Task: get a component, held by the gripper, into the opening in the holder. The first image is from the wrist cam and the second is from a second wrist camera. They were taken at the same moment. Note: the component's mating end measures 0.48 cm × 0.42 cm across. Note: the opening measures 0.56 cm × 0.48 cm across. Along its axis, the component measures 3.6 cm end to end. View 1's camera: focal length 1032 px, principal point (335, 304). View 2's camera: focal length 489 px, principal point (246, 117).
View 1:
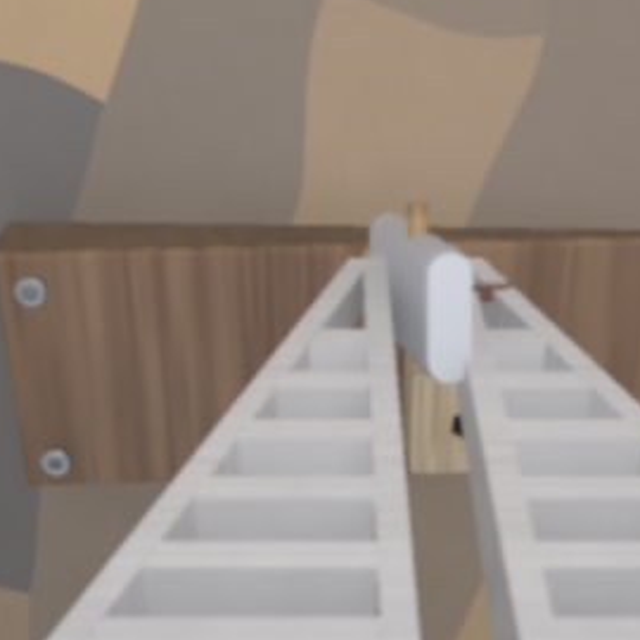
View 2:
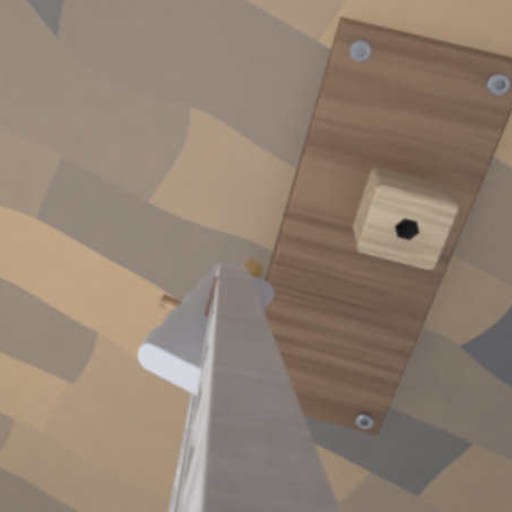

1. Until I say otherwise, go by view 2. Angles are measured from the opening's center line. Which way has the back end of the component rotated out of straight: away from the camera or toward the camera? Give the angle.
Toward the camera, 11°
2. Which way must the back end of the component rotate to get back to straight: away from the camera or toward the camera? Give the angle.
Away from the camera, 11°
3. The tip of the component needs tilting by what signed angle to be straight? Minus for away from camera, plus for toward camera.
+11°
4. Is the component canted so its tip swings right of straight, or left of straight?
Right
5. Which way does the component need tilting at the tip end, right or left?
Left
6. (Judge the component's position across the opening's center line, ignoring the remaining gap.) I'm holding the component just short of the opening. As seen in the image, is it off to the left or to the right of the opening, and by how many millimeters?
To the left, 33.0 mm
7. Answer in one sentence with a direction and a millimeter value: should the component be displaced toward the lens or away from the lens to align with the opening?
It should be displaced 3.0 mm toward the lens.
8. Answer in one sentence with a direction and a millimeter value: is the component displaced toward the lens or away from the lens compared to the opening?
It is displaced 3.0 mm away from the lens.
